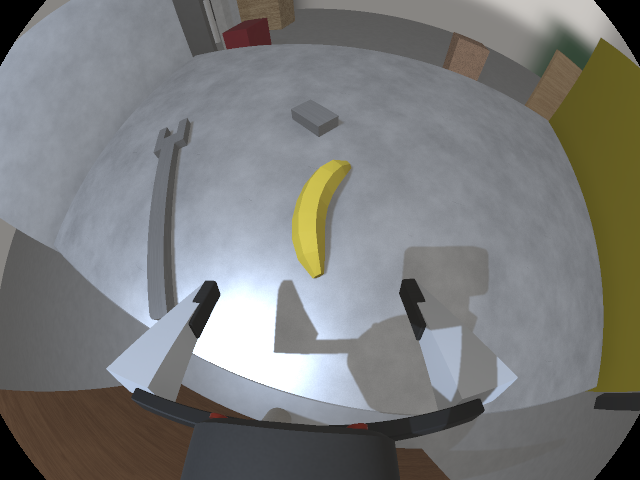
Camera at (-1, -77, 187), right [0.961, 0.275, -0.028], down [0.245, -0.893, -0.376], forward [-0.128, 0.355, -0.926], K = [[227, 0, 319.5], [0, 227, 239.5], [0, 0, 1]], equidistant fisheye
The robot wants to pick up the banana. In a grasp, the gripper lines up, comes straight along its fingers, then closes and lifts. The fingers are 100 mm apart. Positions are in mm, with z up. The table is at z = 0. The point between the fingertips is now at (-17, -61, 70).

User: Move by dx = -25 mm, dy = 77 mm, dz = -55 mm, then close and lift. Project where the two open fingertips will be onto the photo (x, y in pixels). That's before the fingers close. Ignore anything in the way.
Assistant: (255, 210) and (366, 207)

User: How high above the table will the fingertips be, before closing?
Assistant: 15 mm

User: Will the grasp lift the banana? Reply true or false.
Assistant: true
